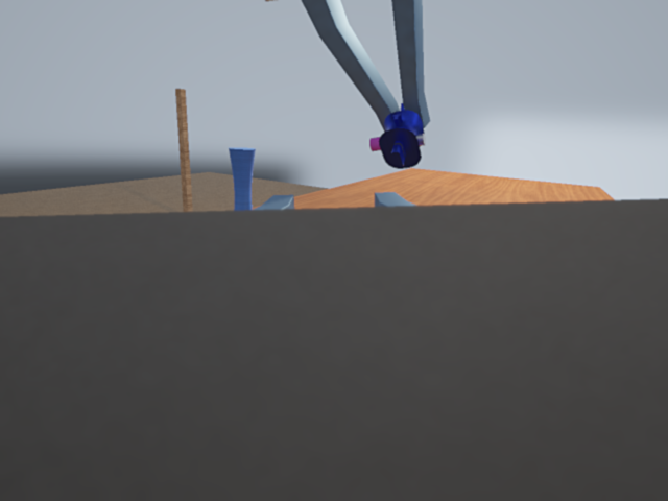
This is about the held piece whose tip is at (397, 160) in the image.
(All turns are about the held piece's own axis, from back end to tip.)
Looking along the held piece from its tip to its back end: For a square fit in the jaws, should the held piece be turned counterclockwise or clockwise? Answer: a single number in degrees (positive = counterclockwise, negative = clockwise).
10.7
